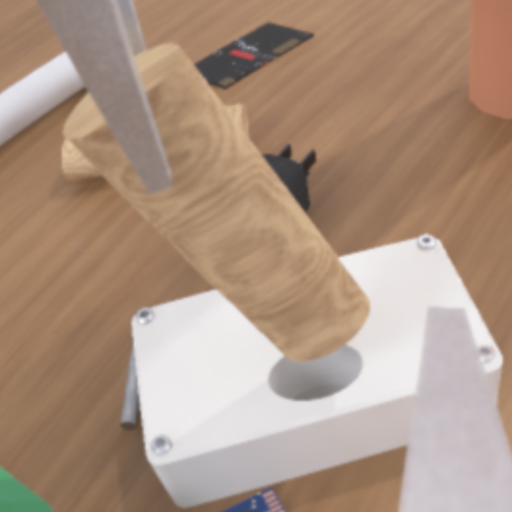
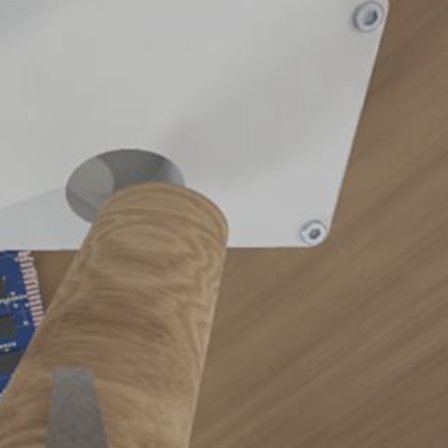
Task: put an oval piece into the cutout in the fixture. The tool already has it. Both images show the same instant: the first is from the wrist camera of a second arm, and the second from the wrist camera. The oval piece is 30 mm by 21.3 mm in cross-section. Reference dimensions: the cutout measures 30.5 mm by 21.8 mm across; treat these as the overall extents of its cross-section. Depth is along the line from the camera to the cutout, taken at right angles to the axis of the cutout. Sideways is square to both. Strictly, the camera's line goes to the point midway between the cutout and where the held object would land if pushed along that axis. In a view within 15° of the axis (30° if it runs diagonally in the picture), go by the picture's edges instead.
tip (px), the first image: [324, 324]
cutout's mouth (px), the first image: [315, 370]
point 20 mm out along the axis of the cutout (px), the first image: [307, 328]
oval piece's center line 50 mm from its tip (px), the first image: [231, 219]
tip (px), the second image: [162, 225]
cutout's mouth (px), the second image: [125, 190]
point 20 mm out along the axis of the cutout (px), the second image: [141, 225]
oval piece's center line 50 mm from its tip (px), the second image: [118, 349]
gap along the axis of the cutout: 19.7 mm
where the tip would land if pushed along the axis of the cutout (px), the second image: [145, 190]
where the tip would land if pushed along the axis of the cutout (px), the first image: [331, 366]

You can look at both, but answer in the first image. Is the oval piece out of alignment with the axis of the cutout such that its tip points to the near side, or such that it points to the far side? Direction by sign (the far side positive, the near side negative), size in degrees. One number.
3.8

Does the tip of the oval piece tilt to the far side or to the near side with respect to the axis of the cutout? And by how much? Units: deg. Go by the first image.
far side, 3.8 degrees

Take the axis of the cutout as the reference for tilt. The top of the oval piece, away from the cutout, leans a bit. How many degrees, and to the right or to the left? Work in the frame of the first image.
21.3° to the left

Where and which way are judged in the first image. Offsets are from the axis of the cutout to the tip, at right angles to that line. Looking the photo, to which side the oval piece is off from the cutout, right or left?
Right

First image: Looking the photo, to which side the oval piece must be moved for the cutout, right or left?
Left

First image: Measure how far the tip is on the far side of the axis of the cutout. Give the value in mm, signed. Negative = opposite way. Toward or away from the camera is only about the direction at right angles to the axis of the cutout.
0.4

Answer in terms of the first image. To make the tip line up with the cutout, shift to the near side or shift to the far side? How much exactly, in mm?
near side, 0.4 mm
